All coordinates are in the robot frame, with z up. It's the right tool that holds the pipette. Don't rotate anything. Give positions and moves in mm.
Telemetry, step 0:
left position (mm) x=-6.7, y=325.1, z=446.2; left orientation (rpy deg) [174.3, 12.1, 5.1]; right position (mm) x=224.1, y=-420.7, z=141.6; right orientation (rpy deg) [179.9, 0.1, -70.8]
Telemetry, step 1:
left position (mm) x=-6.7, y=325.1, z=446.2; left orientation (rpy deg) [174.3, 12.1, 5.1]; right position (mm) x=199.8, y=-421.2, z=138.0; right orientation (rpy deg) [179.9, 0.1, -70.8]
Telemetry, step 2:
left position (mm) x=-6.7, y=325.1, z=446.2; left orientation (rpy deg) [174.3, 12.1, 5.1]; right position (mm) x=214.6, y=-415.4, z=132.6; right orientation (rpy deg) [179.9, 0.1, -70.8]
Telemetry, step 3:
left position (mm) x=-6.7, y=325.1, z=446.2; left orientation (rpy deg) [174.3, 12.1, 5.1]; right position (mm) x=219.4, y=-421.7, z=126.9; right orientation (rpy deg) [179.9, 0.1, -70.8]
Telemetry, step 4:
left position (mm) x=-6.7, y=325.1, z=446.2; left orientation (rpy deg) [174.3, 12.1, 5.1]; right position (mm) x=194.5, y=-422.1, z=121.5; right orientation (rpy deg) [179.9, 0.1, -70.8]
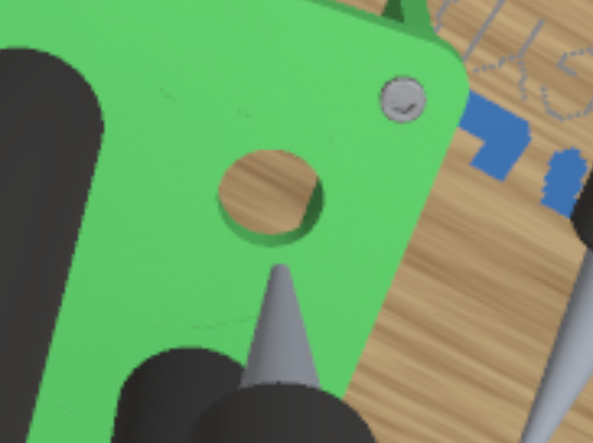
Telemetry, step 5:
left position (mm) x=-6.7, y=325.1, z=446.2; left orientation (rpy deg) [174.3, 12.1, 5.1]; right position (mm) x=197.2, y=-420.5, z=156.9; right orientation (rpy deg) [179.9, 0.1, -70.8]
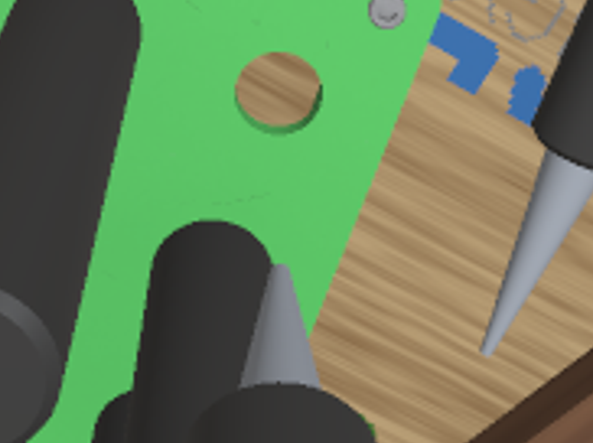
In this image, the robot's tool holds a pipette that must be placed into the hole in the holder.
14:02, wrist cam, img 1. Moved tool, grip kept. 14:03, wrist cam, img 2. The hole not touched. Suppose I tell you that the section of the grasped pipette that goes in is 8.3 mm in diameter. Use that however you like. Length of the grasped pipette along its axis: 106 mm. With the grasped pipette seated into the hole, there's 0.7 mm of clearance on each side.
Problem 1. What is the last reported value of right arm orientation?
[179.9, 0.1, -70.8]
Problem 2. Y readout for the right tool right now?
-420.5
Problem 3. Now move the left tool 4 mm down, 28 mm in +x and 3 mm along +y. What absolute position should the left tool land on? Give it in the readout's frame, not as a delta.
x=21.3, y=328.1, z=442.2
